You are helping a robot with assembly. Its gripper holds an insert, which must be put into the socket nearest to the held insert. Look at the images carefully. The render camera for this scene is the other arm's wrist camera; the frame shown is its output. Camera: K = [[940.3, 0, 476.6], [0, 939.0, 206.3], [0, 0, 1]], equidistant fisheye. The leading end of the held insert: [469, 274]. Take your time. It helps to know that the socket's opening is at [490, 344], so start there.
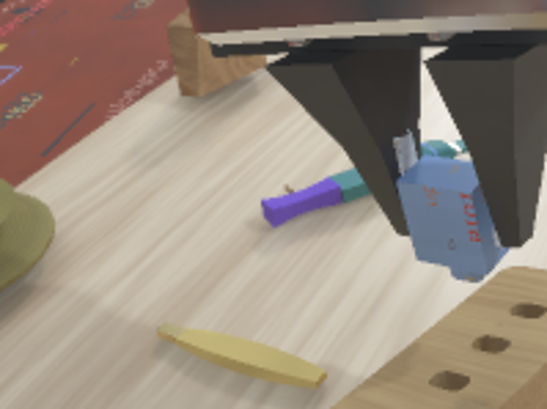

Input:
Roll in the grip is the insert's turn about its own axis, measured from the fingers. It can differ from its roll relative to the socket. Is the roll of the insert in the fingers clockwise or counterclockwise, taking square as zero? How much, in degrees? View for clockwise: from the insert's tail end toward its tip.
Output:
Unclear from this view: somewhere between 8° clockwise and 27° counterclockwise. A closer look or another angle would help.

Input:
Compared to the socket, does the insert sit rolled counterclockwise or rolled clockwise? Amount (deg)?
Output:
Hard to tell from this view: probably between 24° clockwise and 11° counterclockwise. A closer look or another angle would help.

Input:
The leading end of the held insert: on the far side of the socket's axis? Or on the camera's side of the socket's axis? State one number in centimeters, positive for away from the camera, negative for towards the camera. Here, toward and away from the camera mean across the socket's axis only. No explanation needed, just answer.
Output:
0.49

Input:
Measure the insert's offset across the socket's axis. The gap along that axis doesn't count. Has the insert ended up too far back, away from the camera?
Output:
Yes

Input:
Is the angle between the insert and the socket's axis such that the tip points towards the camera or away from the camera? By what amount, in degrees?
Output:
9° away

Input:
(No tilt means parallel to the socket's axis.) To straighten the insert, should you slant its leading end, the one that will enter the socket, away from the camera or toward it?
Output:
toward

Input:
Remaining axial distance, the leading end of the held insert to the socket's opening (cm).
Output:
1.57 cm

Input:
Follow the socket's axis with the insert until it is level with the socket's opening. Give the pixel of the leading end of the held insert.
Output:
[481, 334]

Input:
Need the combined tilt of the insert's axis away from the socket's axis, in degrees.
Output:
9
